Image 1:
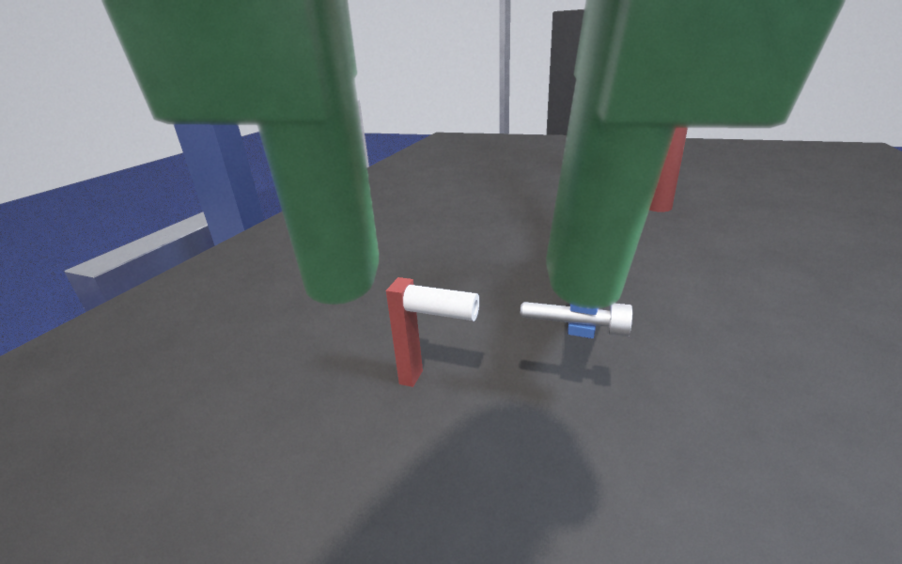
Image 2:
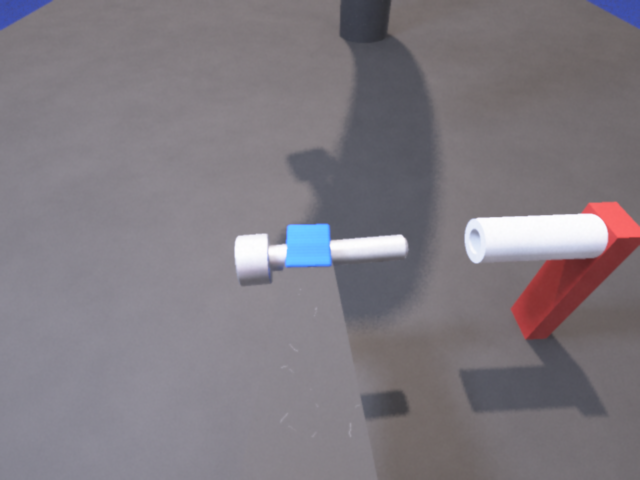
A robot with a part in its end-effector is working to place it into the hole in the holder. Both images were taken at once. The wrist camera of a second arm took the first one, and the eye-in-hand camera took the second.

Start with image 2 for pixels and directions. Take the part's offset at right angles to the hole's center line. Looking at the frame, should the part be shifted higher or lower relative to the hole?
Higher
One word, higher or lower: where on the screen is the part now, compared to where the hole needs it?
lower
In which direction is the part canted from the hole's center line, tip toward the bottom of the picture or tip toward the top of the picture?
up
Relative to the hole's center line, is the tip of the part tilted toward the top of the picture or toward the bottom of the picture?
up
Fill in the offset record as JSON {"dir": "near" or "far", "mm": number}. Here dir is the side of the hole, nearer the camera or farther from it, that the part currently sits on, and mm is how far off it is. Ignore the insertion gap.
{"dir": "near", "mm": 3.3}
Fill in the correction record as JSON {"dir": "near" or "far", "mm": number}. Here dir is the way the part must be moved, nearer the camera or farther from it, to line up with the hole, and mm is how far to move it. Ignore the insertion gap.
{"dir": "far", "mm": 3.3}
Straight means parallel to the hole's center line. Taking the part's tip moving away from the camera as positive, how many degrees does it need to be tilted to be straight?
-2.2°
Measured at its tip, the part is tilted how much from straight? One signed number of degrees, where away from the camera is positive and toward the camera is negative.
+2.2°
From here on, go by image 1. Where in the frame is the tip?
(521,309)
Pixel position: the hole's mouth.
(475,307)
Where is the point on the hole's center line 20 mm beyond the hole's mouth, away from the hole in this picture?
(502,311)
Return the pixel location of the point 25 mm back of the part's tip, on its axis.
(556,313)
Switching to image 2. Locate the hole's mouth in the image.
(474,240)
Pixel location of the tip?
(405,247)
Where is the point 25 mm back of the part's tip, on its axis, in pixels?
(350,251)
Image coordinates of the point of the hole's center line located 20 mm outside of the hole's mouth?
(431,242)
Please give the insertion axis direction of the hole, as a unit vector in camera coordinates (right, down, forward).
[1.00, -0.04, 0.03]
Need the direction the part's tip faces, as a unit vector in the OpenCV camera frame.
[0.99, -0.08, 0.07]
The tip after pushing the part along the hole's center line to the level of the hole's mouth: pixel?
(478,244)
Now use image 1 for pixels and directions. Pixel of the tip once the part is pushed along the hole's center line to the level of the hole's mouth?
(476,303)
